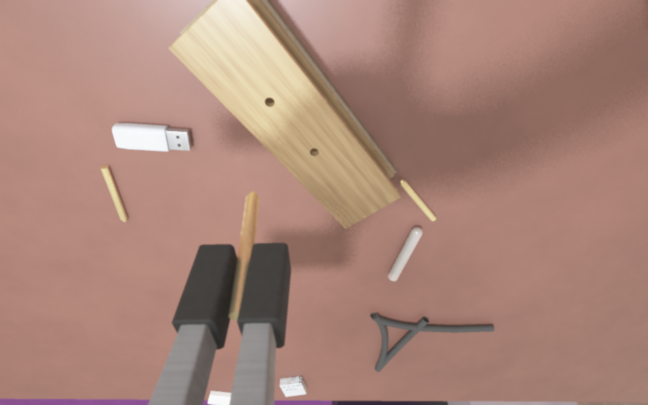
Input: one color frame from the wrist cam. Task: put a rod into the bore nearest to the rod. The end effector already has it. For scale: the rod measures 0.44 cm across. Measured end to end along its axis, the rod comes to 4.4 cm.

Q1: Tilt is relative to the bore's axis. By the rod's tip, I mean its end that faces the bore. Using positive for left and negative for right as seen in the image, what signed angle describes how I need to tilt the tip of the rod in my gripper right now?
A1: -3.2°
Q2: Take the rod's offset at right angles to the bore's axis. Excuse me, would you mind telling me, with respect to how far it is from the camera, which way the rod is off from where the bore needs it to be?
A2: Too far from the camera
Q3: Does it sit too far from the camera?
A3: Yes.
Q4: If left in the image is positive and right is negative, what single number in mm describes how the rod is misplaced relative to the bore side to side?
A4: -1.2 mm
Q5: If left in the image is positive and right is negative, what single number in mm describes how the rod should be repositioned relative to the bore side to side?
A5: +1.2 mm
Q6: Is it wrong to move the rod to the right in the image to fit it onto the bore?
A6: Yes
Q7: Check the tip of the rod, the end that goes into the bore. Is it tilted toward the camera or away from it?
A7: Toward the camera
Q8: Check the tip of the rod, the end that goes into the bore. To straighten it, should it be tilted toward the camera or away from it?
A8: Away from it
